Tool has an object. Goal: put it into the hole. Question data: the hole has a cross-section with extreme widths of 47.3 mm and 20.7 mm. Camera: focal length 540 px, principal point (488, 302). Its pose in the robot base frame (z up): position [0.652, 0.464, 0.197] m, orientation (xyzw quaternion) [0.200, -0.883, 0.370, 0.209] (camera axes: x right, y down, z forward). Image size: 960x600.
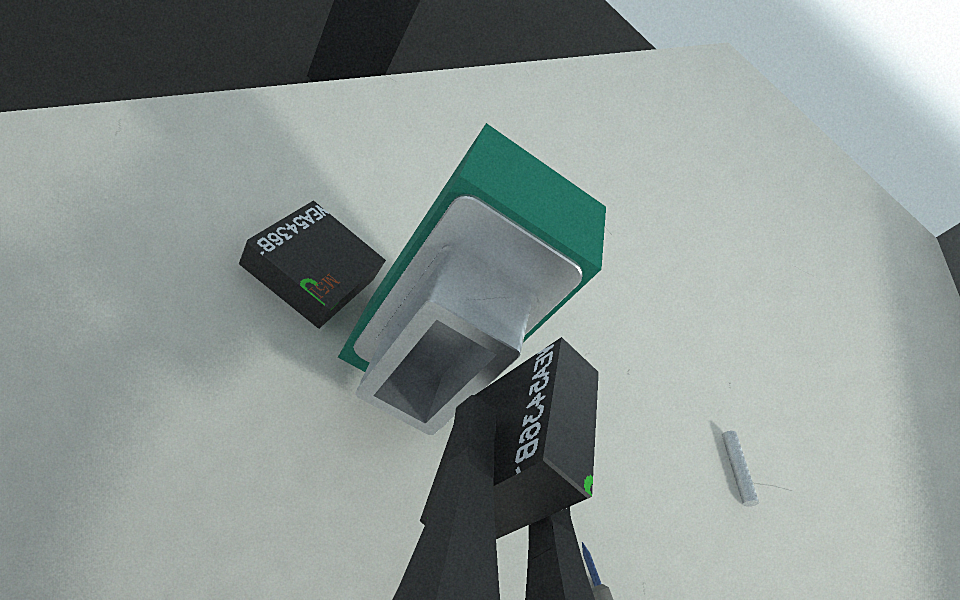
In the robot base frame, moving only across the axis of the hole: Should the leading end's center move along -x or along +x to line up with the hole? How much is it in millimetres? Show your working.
Move right ≈ -28.8 mm, along [-0.94, 0.00, 0.35]
Move to the far side ≈ 13.7 mm, along [-0.35, 0.00, -0.94]
x: -28.8 × -0.94 + 13.7 × -0.35 = 22.3 mm
=> 22.3 mm +x
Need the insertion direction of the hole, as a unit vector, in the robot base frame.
[0.00, -1.00, 0.00]
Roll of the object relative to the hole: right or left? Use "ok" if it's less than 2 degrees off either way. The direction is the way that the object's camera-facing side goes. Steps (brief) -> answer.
Across its leading end, its midline runs from (509, 372) to (542, 402)
Matched to the hole, that would run from (506, 375) to (545, 400)
So it's rolled about 10° right
=> Right
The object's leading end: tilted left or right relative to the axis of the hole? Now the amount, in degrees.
2 degrees right
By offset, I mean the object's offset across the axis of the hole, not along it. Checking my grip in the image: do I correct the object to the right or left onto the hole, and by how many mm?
Left, 28.8 mm
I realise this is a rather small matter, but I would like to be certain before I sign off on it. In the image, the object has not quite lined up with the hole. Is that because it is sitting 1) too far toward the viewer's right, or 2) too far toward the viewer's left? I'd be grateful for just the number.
1
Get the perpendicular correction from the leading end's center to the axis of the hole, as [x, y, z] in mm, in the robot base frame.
[22.1, 0.0, -23.0]
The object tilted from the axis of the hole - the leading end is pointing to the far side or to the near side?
Far side
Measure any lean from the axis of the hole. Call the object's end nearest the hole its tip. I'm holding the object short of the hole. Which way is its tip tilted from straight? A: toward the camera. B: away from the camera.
B
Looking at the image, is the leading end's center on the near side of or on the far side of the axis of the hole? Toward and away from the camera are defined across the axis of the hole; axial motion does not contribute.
Near side
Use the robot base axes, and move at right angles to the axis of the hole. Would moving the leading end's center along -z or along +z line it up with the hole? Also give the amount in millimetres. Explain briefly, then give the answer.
Move right ≈ -28.8 mm, along [-0.94, 0.00, 0.35]
Move to the far side ≈ 13.7 mm, along [-0.35, 0.00, -0.94]
z: -28.8 × 0.35 + 13.7 × -0.94 = -23.0 mm
=> 23.0 mm -z
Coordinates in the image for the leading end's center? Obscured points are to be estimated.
(526, 387)
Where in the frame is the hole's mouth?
(430, 376)
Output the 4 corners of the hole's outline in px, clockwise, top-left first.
(436, 319), (496, 354), (425, 423), (373, 395)
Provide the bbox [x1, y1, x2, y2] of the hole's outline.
[373, 319, 496, 423]
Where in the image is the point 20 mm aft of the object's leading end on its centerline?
(515, 438)
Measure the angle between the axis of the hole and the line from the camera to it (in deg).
52
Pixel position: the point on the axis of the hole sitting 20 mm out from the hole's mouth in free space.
(411, 428)
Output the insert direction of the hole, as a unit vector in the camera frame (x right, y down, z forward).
[0.20, -0.65, 0.74]
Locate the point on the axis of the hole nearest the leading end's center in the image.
(426, 388)
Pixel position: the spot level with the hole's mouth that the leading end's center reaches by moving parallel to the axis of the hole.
(528, 375)
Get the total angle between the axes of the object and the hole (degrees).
8
